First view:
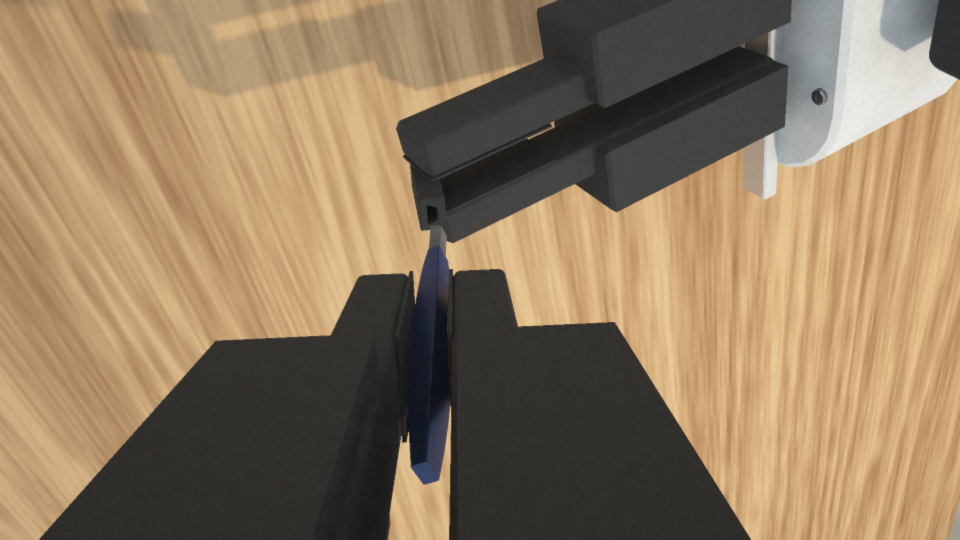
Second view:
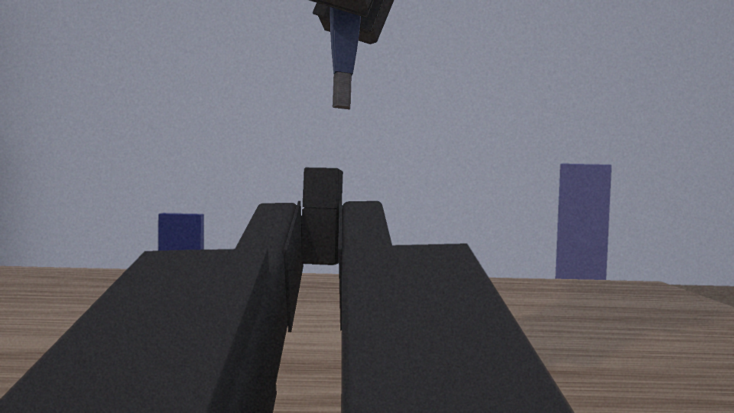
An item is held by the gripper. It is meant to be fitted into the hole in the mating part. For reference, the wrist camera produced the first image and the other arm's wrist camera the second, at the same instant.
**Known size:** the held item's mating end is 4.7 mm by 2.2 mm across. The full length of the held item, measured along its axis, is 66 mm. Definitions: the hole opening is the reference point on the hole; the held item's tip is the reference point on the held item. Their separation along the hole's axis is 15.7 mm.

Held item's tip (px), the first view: x=439, y=232
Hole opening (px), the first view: x=432, y=214
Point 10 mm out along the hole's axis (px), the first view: x=437, y=235
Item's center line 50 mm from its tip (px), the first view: x=429, y=395
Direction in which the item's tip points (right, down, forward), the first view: [-0.01, -0.58, 0.81]
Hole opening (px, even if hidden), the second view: x=323, y=168
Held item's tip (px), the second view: x=342, y=107
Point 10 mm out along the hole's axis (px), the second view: x=325, y=129
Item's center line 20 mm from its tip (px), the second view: x=344, y=34
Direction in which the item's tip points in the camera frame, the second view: [-0.03, 0.98, -0.20]
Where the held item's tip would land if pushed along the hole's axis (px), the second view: x=339, y=169
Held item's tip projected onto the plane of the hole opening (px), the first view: x=431, y=199
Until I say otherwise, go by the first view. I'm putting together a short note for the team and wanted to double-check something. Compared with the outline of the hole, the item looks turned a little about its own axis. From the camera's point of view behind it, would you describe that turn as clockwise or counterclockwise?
Counterclockwise
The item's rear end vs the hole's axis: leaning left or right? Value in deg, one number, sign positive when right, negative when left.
-9.1
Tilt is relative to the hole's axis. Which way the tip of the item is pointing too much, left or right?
It points too much to the right.
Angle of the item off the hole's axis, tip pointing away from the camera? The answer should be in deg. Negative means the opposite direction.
-0.8
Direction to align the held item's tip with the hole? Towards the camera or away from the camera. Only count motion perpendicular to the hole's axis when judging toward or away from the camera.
Away
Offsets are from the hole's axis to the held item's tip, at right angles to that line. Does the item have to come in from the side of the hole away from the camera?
No
